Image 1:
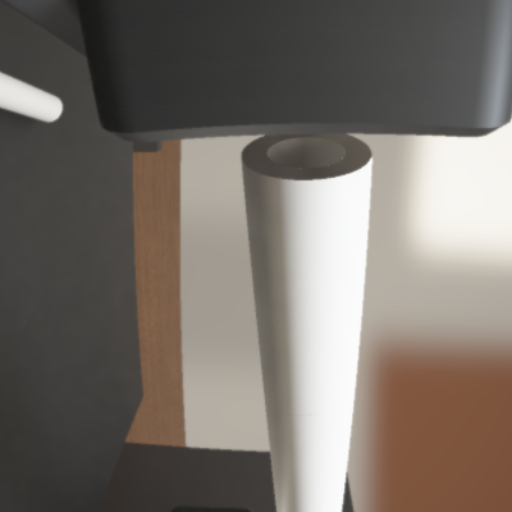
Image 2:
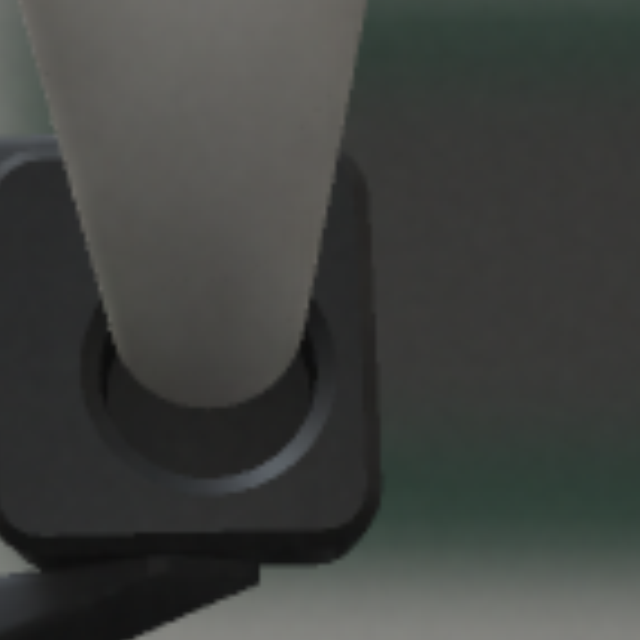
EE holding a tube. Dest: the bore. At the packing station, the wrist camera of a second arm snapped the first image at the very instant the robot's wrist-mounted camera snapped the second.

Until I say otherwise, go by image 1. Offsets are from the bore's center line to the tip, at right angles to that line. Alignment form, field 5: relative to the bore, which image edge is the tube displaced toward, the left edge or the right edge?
Right edge
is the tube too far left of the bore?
no
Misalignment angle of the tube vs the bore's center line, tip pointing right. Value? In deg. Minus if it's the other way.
0.0
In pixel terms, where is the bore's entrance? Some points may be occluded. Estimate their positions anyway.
x=281, y=76
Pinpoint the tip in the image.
x=306, y=151
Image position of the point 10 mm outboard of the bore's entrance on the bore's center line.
x=284, y=140
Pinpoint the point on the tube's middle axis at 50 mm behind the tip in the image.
x=309, y=375
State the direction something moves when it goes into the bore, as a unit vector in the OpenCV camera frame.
[-0.04, -0.74, -0.67]
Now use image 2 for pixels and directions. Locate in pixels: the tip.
x=207, y=313
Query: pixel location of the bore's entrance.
x=208, y=367
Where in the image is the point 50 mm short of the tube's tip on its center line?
x=200, y=156
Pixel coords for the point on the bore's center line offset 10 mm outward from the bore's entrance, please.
x=208, y=347
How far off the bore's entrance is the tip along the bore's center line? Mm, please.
11.9 mm
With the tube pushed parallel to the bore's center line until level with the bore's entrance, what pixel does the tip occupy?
x=207, y=338
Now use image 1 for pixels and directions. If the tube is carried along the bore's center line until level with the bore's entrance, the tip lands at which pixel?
x=304, y=75
